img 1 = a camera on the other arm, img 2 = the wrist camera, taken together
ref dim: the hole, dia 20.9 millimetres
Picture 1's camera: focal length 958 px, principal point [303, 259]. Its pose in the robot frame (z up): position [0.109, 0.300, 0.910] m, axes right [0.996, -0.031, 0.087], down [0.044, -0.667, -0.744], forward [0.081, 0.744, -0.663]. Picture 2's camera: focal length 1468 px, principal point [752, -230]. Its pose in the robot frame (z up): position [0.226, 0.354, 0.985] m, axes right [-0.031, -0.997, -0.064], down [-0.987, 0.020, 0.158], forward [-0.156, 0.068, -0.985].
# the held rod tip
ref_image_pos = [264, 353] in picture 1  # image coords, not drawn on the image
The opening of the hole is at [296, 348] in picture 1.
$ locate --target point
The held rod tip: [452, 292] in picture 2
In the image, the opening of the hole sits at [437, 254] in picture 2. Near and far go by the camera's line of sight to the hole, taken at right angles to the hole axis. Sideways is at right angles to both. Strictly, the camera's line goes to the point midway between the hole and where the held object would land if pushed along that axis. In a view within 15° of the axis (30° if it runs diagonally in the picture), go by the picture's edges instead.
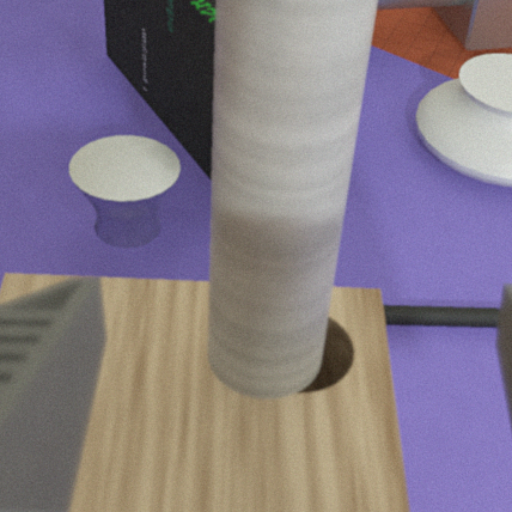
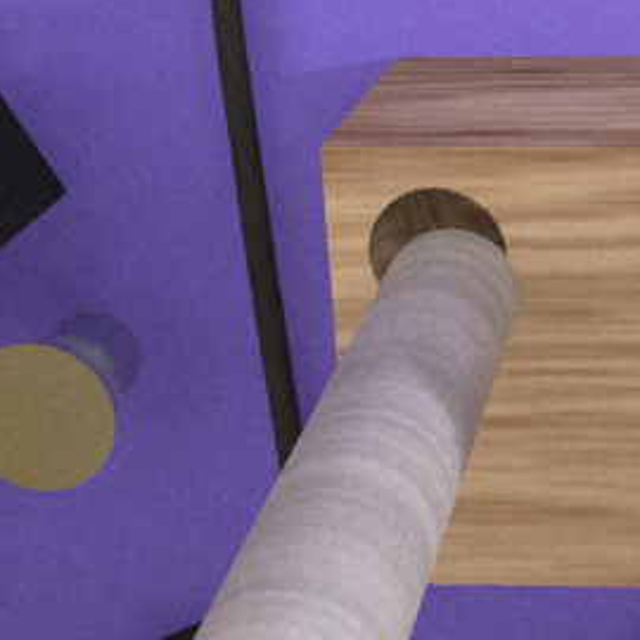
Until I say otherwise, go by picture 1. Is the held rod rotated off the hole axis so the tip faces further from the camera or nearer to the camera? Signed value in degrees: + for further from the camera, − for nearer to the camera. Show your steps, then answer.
If it were straight, the held rod would be seen about 43° from end-on
It's seen about 40° from end-on
Its back end leans 43 - 40 = 3° nearer to the camera, so its tip points further from the camera
Answer: 3
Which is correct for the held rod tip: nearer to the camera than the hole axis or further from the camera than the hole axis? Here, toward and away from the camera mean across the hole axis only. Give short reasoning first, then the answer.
Picture 1: tip at [264, 353], hole at [296, 348]
Picture 2: tip at [452, 292], hole at [437, 254]
Let g be the gap along the axis, d the offset away from picture 1's camera, and s the offset to the right in picture 1
s ≈ -5.6 mm
In picture 1 it looks -1.5 mm out along the axis: 0.68 g + 0.73 d + 0.02 s = -1.5
In picture 2 it looks 4.8 mm across the axis (right is positive): -0.9 d - 0.44 s = 4.8
Solving: g = 0.7 mm, d = -2.6 mm
Answer: Nearer
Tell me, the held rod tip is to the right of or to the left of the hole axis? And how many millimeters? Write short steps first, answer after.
Tip at [264, 353], hole at [296, 348]
Gap along the axis ≈ 0.6 mm
Pushed straight in, it lands at [264, 355]
Its miss has a component of 31.3 px to the left
Scale that way ≈ 5.6 px/mm
Offset = 31.3 / 5.6 = 5.6 mm
Answer: Left, 5.6 mm
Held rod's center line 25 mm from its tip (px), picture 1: [273, 252]
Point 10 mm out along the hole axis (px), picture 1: [301, 308]
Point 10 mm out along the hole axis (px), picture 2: [418, 287]
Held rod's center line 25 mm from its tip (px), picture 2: [411, 388]
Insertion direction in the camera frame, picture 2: [0.06, -0.16, 0.99]
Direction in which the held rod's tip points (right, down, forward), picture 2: [0.01, -0.16, 0.99]
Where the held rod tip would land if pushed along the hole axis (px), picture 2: [453, 290]
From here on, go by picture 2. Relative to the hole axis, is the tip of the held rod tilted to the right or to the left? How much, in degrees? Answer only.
Left, 2 deg
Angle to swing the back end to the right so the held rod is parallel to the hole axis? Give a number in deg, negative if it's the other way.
-2
